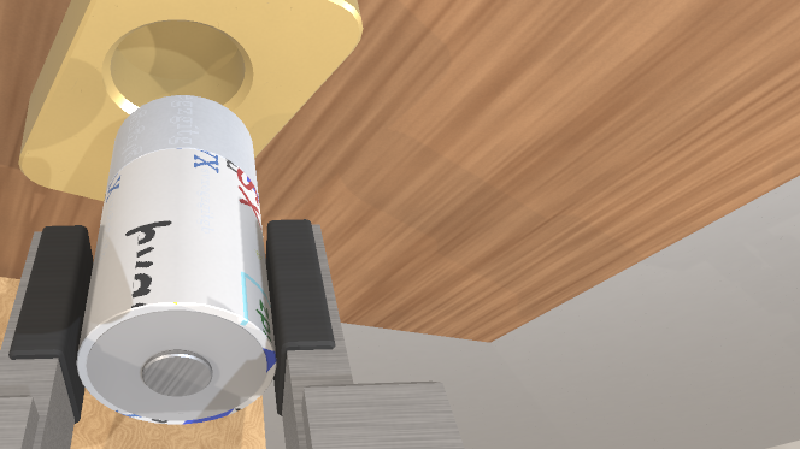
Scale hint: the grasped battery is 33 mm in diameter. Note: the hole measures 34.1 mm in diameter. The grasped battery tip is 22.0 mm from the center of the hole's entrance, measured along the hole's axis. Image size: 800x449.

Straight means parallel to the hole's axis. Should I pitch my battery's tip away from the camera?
No.

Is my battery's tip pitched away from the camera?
Yes.

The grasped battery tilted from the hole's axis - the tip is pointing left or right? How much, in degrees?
1° right

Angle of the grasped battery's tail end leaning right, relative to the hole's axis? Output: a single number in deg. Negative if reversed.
-1

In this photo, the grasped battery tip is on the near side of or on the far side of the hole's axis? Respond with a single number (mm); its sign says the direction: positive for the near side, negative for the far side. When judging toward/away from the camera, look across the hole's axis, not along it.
-3

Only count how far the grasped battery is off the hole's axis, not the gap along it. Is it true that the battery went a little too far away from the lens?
Yes

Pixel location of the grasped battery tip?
[184, 154]

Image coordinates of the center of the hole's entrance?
[178, 78]

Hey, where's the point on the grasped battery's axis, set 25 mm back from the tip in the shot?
[181, 224]

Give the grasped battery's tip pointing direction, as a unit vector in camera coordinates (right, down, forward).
[-0.04, -0.62, 0.78]

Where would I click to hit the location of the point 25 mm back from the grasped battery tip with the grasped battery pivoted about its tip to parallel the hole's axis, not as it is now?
[184, 246]

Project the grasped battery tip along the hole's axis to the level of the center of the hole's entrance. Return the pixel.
[183, 86]

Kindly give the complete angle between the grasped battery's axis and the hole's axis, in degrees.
16
